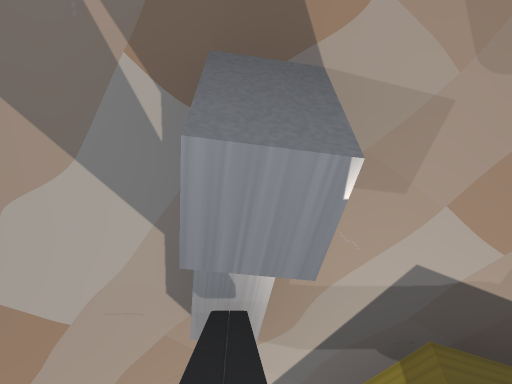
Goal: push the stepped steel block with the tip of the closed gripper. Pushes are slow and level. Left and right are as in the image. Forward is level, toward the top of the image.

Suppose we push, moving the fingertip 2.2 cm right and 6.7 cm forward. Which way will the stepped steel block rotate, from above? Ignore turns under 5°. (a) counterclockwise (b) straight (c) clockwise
a

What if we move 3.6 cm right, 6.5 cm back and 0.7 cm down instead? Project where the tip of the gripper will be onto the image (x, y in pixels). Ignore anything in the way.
(310, 376)

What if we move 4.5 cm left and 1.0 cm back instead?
(112, 330)
